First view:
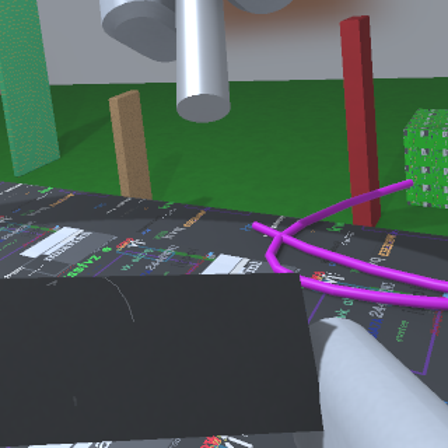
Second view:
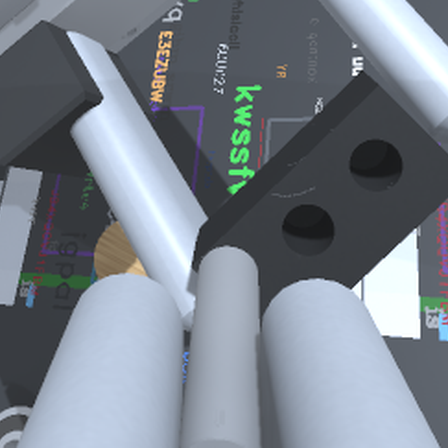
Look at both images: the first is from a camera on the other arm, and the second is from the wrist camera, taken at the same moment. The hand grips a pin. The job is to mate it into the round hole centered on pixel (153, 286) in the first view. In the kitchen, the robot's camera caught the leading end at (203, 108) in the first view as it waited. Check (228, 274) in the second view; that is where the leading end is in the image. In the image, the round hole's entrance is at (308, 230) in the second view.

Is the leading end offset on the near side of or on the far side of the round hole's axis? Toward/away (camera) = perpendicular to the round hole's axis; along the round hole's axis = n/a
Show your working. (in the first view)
The first view: leading end at (203, 108), round hole at (153, 286)
The second view: leading end at (228, 274), round hole at (308, 230)
Let g be the gap along the axis, d the offset away from the first view's camera, and s the offset to the right in the first view
s ≈ 8.3 mm
In the first view it looks 21.7 mm out along the axis: 0.99 g - 0.16 d + 0.01 s = 21.7
In the second view it looks 3.0 mm out along the axis: 0.33 g + 0.89 d + 0.31 s = 3.0
Solving: g = 20.7 mm, d = -7.2 mm
Answer: Near side
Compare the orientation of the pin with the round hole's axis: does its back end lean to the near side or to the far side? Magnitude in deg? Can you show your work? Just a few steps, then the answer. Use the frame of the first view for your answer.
Leading end at (203, 108)
10 mm back along its center line: (201, 48)
If it were straight, that would be at (195, 44)
The difference has a component of 4.4 px to the far side
At about 3.78 px/mm, that's 4.4 / 3.78 = 1.2 mm
Its back end leans asin(1.2 / 10) = 7° that way, so its leading end points to the near side
Answer: Far side, 7°
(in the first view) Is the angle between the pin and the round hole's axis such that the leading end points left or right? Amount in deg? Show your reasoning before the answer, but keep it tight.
Leading end at (203, 108)
10 mm back along its center line: (201, 48)
If it were straight, that would be at (195, 44)
The difference has a component of 5.4 px right
At about 7.19 px/mm, that's 5.4 / 7.19 = 0.8 mm
Its back end leans asin(0.8 / 10) = 5° that way, so its leading end points left
Answer: Left, 5°
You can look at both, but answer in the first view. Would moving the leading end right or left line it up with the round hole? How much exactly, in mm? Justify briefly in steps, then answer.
Leading end at (203, 108), round hole at (153, 286)
Gap along the axis ≈ 20.7 mm
Pushed straight in, it lands at (222, 271)
Its miss has a component of 69.5 px right
Scale that way ≈ 8.35 px/mm
Offset = 69.5 / 8.35 = 8.3 mm
Answer: Left, 8.3 mm
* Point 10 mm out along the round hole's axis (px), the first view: (149, 208)
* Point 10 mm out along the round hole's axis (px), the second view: (314, 256)
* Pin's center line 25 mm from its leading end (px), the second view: (221, 434)
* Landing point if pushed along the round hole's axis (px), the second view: (231, 216)
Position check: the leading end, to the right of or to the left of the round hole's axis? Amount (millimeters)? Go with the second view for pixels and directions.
Left, 10.7 mm
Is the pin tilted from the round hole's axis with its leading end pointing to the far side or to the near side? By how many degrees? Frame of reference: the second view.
Near side, 8°
